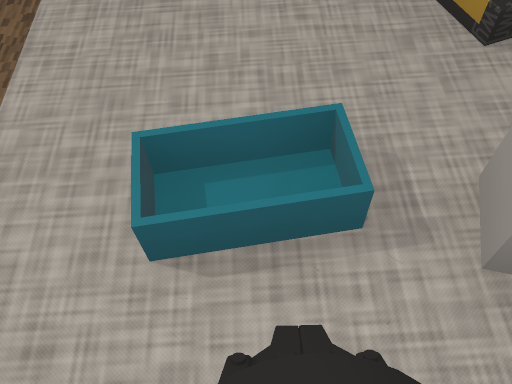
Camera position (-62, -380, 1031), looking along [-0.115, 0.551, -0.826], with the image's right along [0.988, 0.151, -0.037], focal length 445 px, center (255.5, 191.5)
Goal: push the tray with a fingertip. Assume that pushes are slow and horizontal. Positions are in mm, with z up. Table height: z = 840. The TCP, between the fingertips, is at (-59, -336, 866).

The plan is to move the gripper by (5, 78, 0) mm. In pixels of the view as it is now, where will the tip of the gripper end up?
(327, 178)

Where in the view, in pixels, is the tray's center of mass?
(248, 184)

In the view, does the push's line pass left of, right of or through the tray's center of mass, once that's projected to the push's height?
Right of it

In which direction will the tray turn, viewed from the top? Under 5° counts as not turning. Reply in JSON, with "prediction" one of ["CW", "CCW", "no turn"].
{"prediction": "CCW"}
